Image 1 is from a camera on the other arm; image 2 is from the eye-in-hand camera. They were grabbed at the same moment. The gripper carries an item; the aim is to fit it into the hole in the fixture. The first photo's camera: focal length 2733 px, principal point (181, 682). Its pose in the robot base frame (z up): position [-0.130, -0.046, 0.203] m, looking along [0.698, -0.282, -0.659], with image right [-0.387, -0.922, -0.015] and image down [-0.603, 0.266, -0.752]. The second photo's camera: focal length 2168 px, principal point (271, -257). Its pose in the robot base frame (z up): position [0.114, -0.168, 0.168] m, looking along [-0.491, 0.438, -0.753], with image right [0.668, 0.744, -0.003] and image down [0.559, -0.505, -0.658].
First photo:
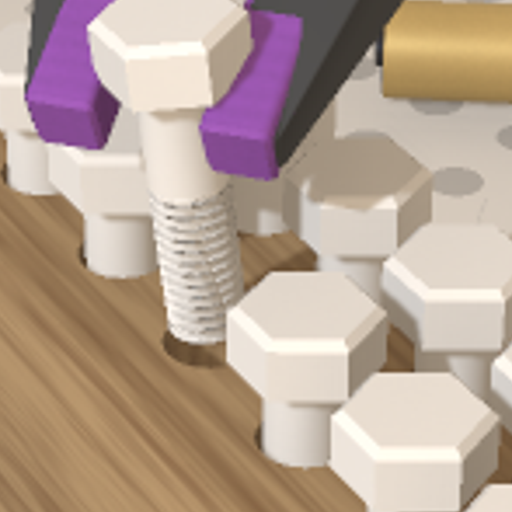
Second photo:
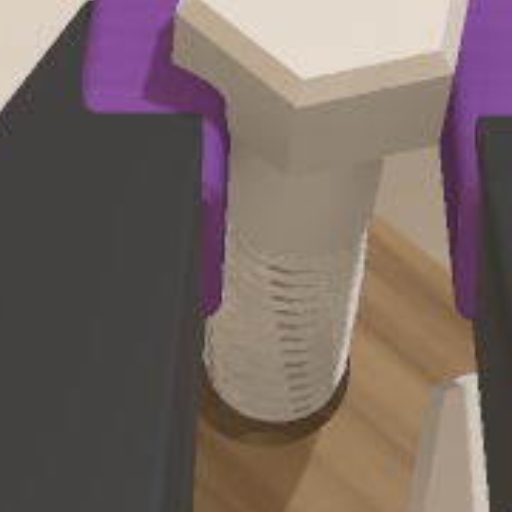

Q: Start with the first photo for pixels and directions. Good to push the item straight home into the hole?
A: Not yet. Tilt the item's rear end 6 degrees to the right and 3 degrees further from the camera, pivoting on its tip. Shift the item 0.6 mm nearer to the camera. Then push it straight in.
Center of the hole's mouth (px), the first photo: (210, 340)
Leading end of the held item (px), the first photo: (208, 321)
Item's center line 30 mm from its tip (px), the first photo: (171, 50)
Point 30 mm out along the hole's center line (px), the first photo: (207, 62)
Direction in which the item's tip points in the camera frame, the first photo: [0.11, 0.71, 0.69]
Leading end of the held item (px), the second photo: (273, 360)
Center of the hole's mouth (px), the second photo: (266, 366)
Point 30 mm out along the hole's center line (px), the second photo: (263, 78)
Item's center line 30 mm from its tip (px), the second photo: (323, 24)
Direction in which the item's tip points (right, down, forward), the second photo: [-0.08, 0.71, 0.70]
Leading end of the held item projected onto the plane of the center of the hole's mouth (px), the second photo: (273, 375)
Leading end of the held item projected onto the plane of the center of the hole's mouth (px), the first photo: (208, 337)
